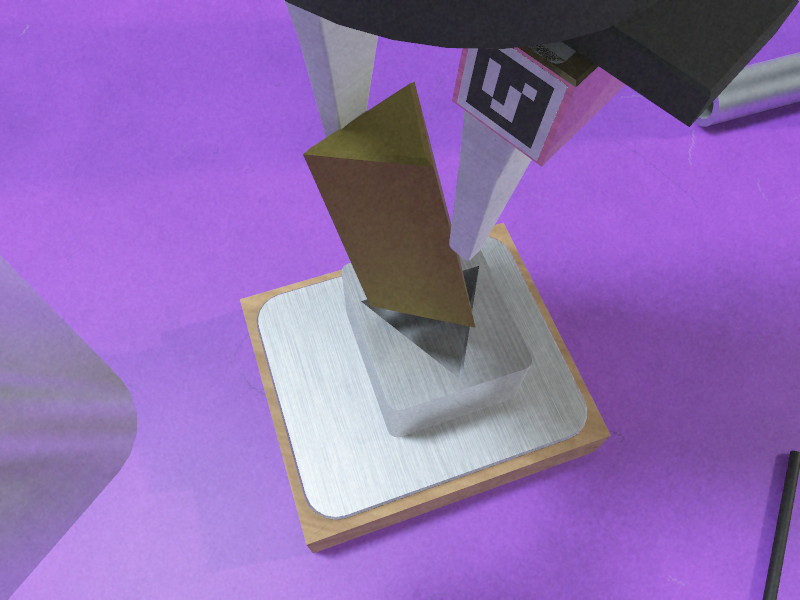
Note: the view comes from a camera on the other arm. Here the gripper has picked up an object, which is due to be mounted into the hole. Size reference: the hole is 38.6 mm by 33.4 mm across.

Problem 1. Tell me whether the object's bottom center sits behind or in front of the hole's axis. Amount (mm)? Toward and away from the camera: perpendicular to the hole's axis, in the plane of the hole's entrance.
Behind, 2.4 mm
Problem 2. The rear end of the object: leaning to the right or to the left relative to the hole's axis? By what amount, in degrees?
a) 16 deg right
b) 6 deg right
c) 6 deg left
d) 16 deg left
d
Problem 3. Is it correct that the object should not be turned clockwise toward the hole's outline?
No
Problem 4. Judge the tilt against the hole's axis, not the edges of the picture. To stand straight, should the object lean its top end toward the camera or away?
toward
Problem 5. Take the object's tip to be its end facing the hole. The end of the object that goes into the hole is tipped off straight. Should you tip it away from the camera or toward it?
away
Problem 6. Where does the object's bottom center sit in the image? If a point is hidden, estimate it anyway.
(434, 293)
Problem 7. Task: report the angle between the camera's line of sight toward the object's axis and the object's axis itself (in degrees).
41 deg
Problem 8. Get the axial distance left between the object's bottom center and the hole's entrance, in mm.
8.3 mm
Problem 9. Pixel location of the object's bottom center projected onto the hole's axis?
(435, 301)
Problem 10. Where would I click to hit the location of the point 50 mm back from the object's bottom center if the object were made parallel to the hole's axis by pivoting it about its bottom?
(447, 187)
